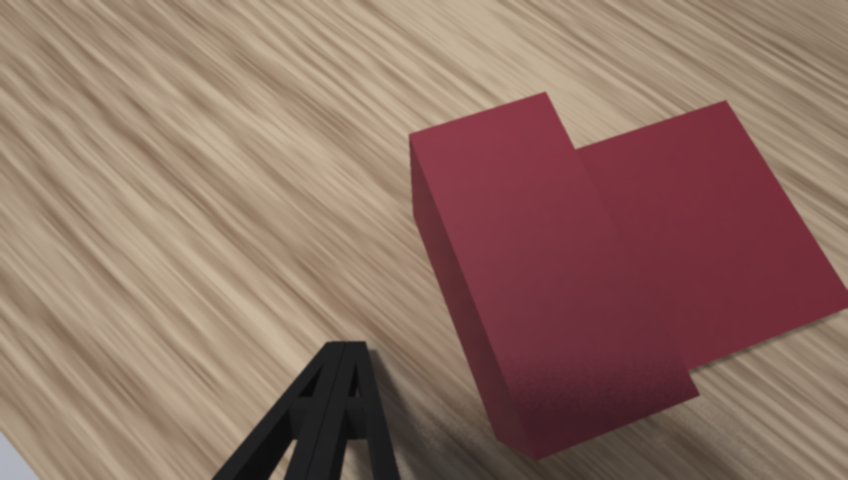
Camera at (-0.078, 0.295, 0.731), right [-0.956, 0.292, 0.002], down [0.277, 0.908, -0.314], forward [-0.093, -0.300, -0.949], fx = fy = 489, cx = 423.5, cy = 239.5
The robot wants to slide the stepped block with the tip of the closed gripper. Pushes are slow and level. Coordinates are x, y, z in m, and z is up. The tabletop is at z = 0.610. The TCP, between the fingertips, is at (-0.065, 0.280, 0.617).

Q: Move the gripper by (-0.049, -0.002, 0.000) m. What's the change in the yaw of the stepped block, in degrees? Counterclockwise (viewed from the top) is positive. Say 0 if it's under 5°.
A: 0

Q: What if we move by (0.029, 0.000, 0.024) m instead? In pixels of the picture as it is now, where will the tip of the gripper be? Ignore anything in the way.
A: (165, 387)
